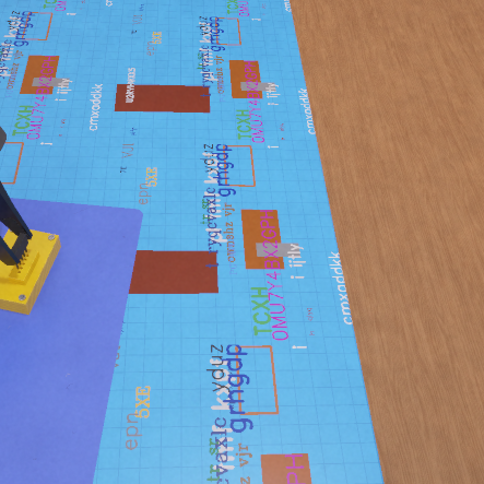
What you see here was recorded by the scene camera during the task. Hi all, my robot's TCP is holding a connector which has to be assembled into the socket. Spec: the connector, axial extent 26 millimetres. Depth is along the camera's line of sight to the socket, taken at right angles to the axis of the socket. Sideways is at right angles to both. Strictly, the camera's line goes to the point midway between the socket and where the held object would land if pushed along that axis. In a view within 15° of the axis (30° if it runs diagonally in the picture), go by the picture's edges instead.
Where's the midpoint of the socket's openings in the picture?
(23,263)
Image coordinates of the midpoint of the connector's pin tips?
(22,259)
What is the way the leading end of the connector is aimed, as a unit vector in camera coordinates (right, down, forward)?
[-0.06, 0.64, 0.77]
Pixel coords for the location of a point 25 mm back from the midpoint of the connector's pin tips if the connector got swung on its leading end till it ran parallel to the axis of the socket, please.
(17,244)
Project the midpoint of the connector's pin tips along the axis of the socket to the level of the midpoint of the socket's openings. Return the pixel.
(23,263)
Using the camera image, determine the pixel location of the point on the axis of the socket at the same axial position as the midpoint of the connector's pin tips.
(22,259)
